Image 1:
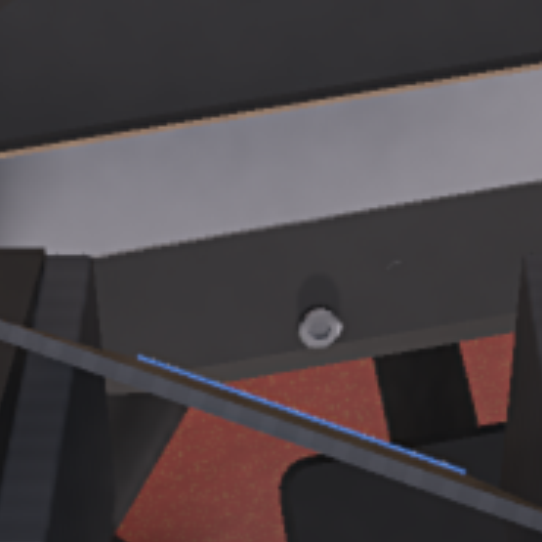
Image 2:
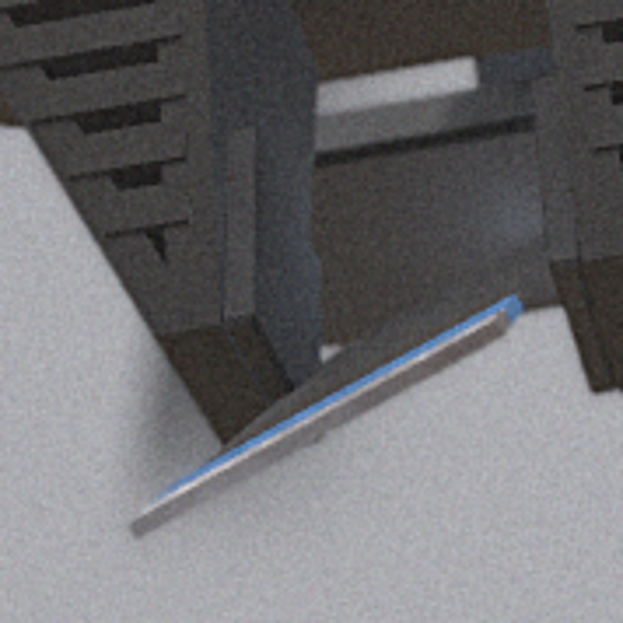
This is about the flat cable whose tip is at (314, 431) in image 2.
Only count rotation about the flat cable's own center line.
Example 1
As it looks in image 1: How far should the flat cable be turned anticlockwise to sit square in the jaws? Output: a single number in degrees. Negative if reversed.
19
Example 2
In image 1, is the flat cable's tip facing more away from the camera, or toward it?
away
